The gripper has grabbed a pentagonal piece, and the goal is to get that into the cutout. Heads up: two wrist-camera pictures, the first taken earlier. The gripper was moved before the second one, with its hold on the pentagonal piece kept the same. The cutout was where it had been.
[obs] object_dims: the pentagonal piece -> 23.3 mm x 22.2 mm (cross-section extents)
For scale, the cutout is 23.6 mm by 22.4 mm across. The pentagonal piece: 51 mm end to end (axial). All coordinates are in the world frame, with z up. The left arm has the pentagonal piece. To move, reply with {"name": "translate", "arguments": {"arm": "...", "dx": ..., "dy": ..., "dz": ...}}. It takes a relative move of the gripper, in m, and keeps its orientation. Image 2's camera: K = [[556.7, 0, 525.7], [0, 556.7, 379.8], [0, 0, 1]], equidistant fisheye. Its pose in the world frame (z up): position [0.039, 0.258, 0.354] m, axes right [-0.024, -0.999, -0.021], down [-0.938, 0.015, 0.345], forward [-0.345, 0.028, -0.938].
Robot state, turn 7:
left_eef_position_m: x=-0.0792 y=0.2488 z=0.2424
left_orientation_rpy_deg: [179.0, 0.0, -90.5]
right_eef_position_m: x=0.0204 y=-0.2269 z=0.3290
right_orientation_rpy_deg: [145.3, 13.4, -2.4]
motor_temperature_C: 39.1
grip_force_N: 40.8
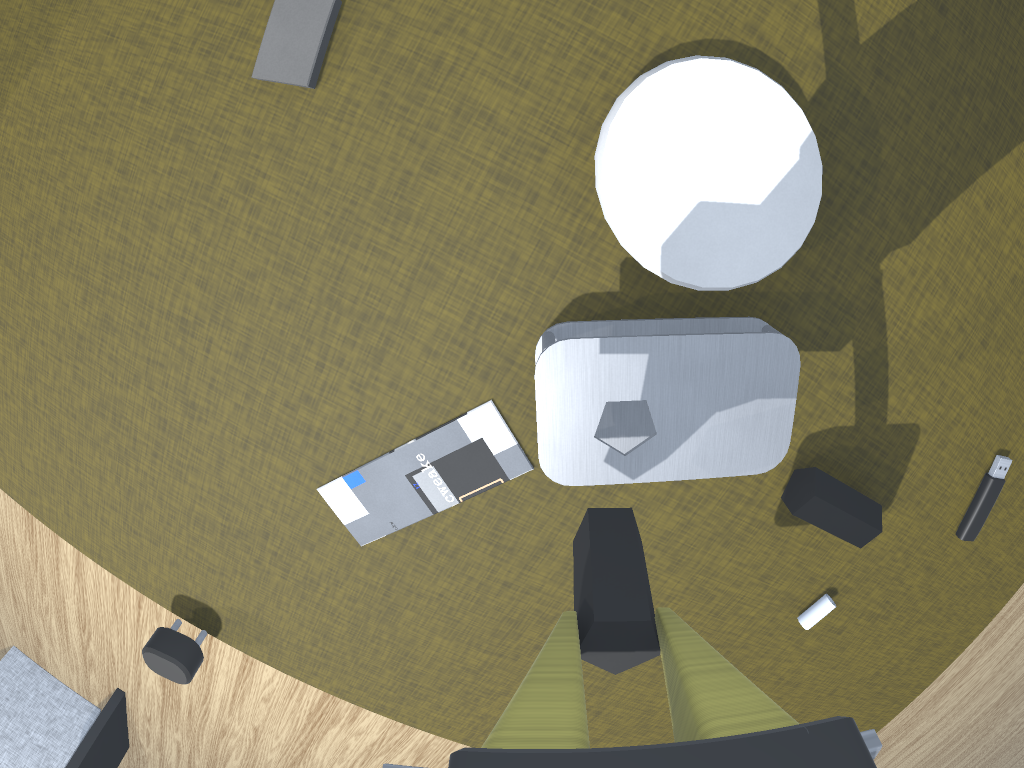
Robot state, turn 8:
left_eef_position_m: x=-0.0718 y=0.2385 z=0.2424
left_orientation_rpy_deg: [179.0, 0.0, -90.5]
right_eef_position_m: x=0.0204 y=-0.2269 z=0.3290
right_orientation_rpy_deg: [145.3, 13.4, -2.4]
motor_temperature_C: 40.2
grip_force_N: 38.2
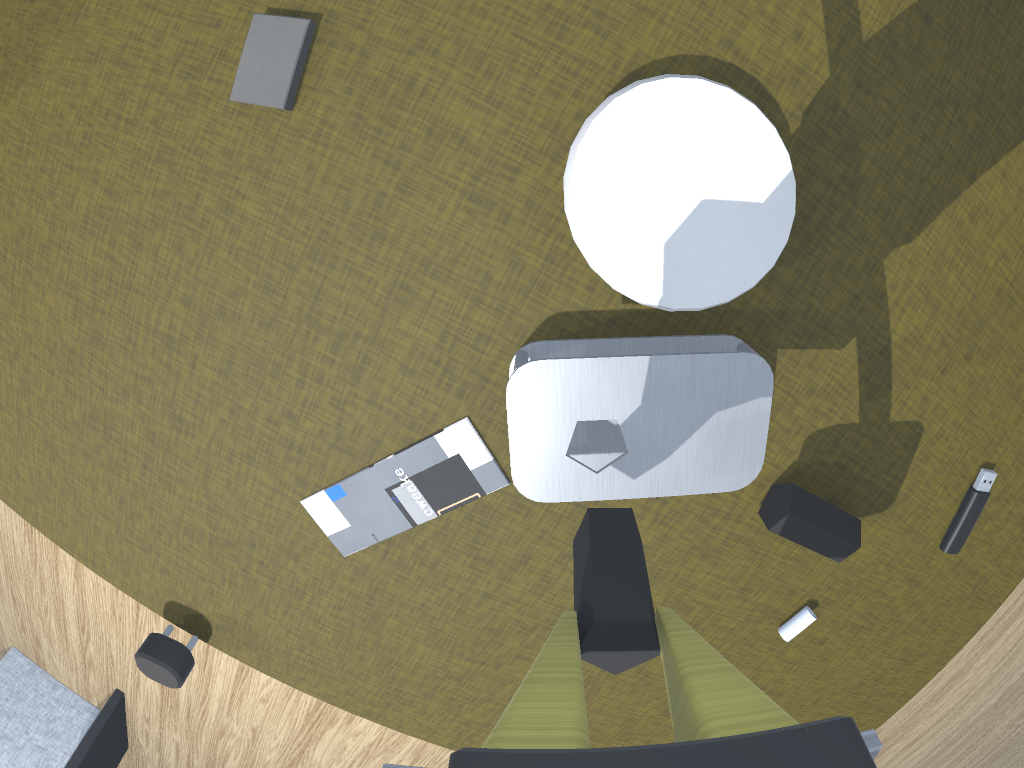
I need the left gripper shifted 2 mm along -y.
{"name": "translate", "arguments": {"arm": "left", "dx": 0.0000, "dy": -0.0020, "dz": 0.0000}}

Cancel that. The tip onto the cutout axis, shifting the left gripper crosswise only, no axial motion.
{"name": "translate", "arguments": {"arm": "left", "dx": 0.0169, "dy": 0.0014, "dz": 0.0000}}
